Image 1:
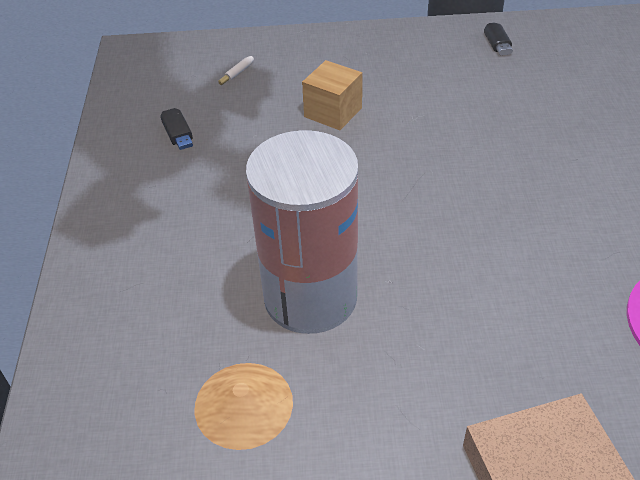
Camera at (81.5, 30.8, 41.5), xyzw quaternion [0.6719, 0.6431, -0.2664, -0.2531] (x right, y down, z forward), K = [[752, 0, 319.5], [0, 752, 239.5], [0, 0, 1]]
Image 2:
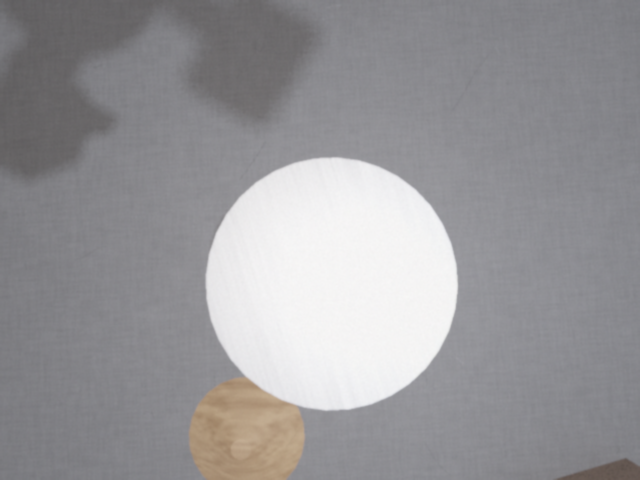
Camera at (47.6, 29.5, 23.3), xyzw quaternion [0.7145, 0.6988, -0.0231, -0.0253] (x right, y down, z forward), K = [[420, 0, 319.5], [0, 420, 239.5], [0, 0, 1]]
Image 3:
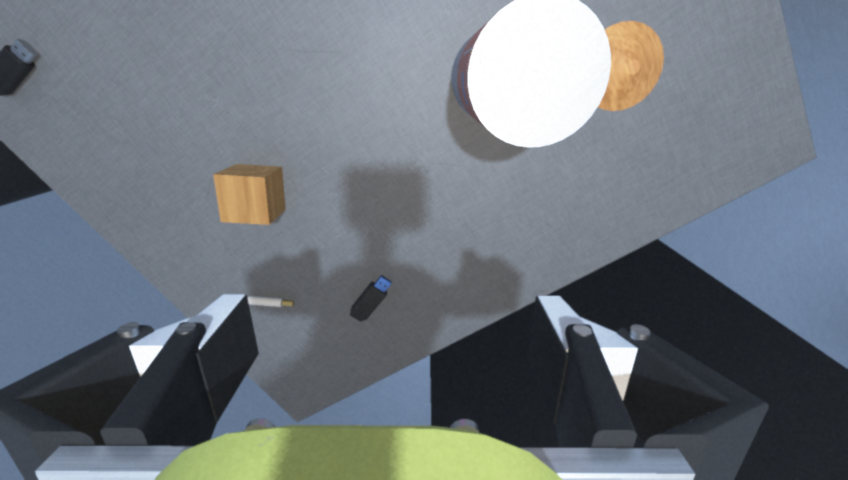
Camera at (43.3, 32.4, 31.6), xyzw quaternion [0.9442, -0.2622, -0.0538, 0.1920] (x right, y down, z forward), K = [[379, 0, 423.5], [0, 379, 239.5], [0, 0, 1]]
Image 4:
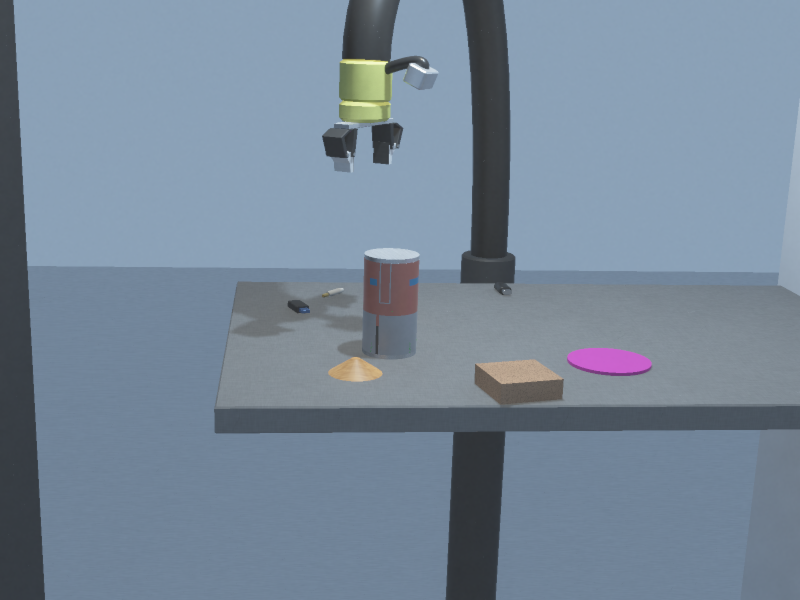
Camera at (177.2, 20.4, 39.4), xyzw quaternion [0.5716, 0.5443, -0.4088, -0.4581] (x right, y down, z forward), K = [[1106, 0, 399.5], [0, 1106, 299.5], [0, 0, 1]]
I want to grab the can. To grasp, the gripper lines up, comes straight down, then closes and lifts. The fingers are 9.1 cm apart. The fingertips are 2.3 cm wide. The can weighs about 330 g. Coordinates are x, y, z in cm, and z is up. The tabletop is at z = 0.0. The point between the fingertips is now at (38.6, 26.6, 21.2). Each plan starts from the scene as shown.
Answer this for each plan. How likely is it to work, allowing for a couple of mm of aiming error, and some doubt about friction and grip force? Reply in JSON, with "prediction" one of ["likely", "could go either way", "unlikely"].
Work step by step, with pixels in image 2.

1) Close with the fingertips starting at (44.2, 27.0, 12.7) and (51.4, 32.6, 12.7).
Open fingertips: (221, 138) and (449, 421)
Their height above the table: 12.7 cm
Way in: clear.
Between the pads: nothing. They close 0.5 cm short of it.
Answer: {"prediction": "unlikely"}

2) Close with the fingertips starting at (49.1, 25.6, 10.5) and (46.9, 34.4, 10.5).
Open fingertips: (192, 321) and (479, 240)
Their height above the table: 10.5 cm
Way in: clear.
The fingers overlap it by 1.7 cm from their tips.
Width at the pads: 6.5 cm
Once gripped, the pads press on it head-on.
Weight: about 330 g
Center of mass: (327, 276), 0.1 cm horizontally from the middle of where it's gripped
The pads can hold that.
Answer: {"prediction": "likely"}

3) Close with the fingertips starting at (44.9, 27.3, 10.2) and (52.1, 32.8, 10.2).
Open fingertips: (247, 185) and (432, 416)
Their height above the table: 10.2 cm
Way in: clear.
The fingers overlap it by 2.0 cm from their tips.
Width at the pads: 6.6 cm
Once gripped, the pads press on it head-on.
Weight: about 330 g
Center of mass: (327, 276), 0.2 cm horizontally from the middle of where it's gripped
The pads can hold that.
Answer: {"prediction": "likely"}

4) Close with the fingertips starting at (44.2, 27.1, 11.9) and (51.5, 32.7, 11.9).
Open fingertips: (230, 148) and (442, 411)
Their height above the table: 11.9 cm
Way in: clear.
The fingers overlap it by 0.3 cm from their tips.
Width at the pads: 6.5 cm
Once gripped, the pads press on it head-on.
Weight: about 330 g
Center of mass: (327, 276), 0.2 cm horizontally from the middle of where it's gripped
The pads can hold that.
Answer: {"prediction": "likely"}

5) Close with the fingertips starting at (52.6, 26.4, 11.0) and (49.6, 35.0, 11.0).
Open fingertips: (213, 446) and (510, 334)
Their height above the table: 11.0 cm
Way in: clear.
The fingers overlap it by 1.2 cm from their tips.
They meet a corner or a slope.
That's too steep for friction to hold.
Answer: {"prediction": "unlikely"}
